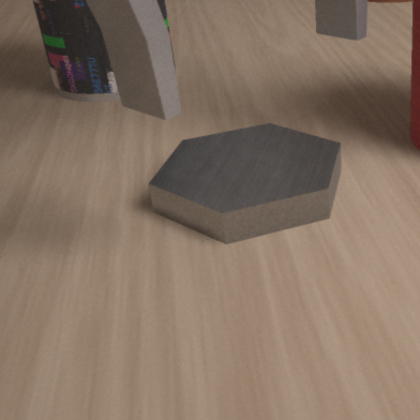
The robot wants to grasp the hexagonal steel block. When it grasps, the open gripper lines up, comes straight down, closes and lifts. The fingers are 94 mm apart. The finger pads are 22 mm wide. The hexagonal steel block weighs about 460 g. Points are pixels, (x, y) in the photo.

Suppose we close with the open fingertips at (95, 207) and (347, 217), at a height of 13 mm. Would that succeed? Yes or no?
No
